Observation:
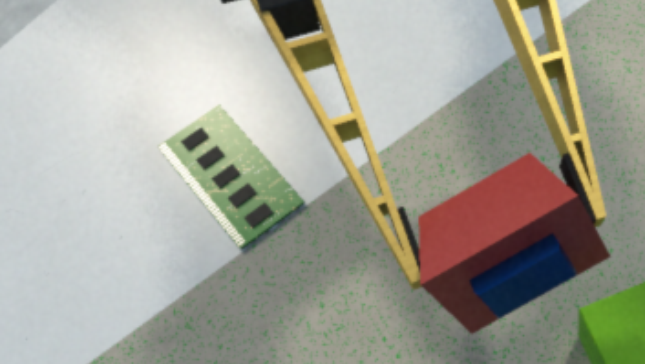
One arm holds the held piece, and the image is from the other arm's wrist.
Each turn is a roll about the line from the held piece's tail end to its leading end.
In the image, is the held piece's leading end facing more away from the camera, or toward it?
toward
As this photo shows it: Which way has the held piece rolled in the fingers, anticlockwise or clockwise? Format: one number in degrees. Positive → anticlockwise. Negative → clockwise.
18.3
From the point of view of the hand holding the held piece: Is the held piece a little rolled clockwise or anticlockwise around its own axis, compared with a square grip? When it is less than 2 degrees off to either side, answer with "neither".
clockwise
